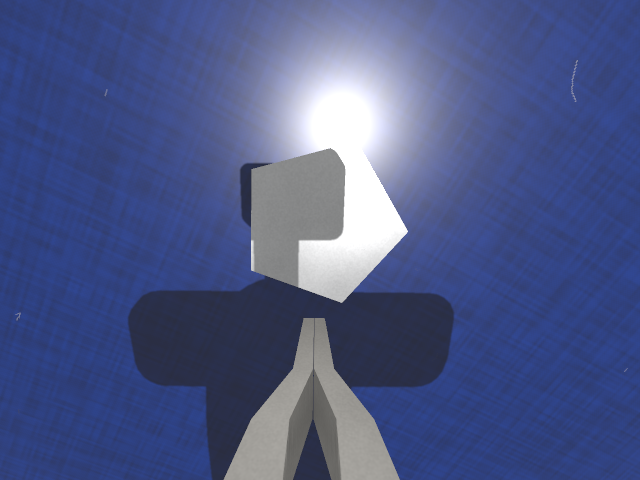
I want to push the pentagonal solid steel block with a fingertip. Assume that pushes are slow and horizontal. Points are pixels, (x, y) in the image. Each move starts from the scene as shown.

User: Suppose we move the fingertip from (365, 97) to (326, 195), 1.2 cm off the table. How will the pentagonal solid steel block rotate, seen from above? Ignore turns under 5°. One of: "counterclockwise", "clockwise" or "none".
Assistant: none

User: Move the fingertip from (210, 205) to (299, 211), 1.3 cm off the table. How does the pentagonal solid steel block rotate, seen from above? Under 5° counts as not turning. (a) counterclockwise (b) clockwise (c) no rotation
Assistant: c

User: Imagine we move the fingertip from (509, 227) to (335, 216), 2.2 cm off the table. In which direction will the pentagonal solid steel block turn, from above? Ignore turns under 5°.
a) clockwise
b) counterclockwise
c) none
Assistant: c
